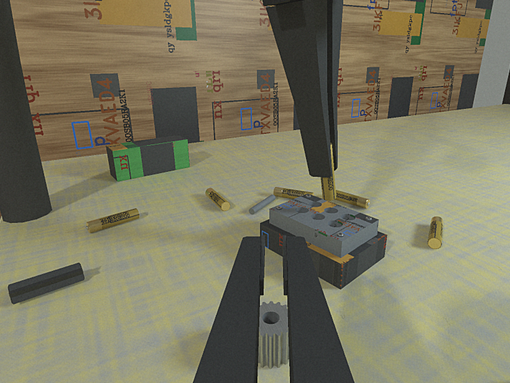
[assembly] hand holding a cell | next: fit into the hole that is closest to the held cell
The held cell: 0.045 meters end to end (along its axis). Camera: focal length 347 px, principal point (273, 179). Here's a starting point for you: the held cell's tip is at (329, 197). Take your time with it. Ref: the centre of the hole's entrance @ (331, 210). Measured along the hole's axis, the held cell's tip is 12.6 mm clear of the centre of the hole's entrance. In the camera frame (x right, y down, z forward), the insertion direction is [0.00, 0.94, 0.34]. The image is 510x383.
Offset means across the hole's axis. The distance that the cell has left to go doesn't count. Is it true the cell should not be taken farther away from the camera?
No
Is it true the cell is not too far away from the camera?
Yes
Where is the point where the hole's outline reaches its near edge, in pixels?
(330, 213)
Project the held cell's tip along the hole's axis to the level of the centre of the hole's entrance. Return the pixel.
(328, 212)
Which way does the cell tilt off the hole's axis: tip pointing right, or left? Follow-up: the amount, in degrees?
8° right
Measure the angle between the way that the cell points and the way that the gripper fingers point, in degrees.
0
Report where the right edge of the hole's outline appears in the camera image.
(338, 210)
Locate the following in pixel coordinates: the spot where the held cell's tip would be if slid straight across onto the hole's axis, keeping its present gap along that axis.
(331, 195)
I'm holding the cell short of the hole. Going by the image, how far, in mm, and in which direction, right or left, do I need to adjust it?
2 mm, right
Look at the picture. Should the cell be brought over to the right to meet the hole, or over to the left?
right
